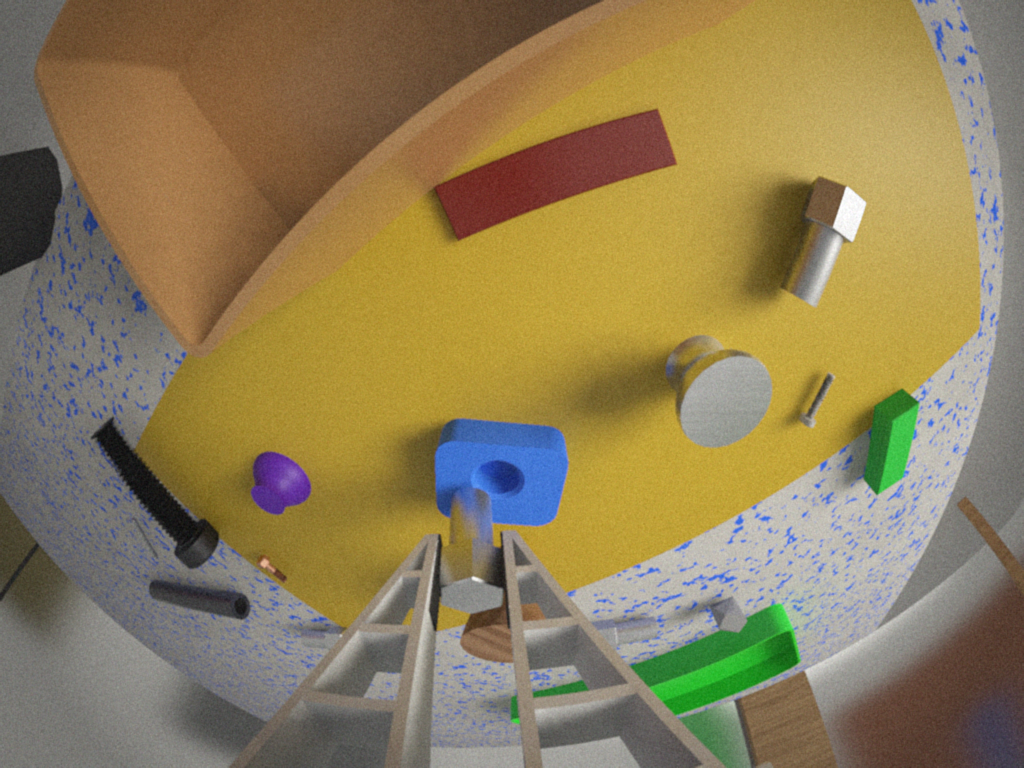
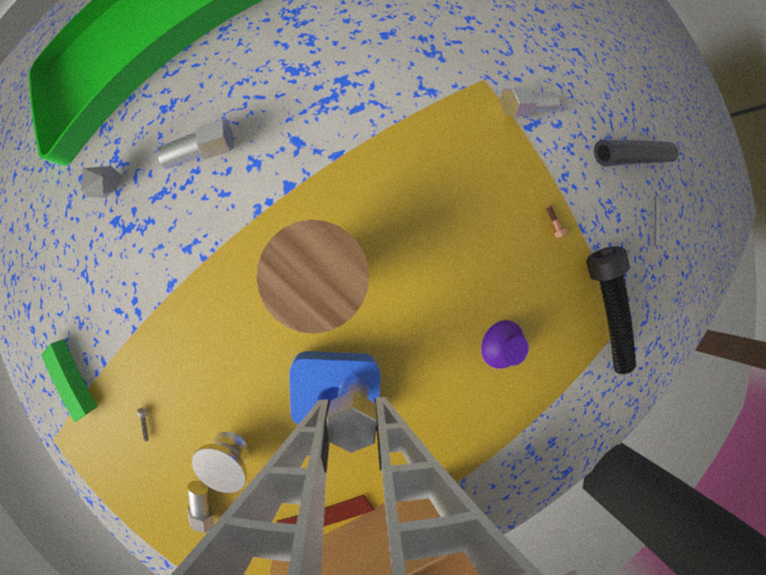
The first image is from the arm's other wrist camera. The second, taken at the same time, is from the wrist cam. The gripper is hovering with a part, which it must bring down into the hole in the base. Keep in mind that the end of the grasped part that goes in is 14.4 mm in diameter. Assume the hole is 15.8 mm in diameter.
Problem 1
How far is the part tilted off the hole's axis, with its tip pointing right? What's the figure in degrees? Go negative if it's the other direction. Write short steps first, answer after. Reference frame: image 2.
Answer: Tip at [354, 388]
30 mm back along its center line: [352, 418]
If it were straight, that would be at [358, 417]
The difference has a component of 6.6 px left
At about 2.51 px/mm, that's 6.6 / 2.51 = 2.6 mm
Its tail end leans asin(2.6 / 30) = 5° that way, so its tip points right
=> 5

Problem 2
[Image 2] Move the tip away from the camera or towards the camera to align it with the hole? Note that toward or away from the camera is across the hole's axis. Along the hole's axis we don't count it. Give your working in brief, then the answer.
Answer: Image 2: tip at [354, 388], hole at [336, 402]
Image 1: tip at [471, 501], hole at [497, 480]
Let g be the gap along the axis, d the offset away from image 2's camera, and s the offset to the right in image 2
s ≈ 9.6 mm
In image 2 it looks -6.8 mm out along the axis: 0.44 g + 0.9 d - 0.06 s = -6.8
In image 1 it looks 8.2 mm out along the axis: 0.67 g - 0.74 d + 0.04 s = 8.2
Solving: g = 2.6 mm, d = -8.2 mm
=> away
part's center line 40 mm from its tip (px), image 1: [471, 596]
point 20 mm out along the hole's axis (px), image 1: [495, 523]
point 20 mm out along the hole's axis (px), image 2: [336, 421]
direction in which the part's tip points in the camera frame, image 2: [-0.06, -0.08, 0.99]
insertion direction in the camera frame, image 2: [-0.15, -0.08, 0.99]
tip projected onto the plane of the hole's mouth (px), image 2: [354, 386]
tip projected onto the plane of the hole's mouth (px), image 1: [471, 496]
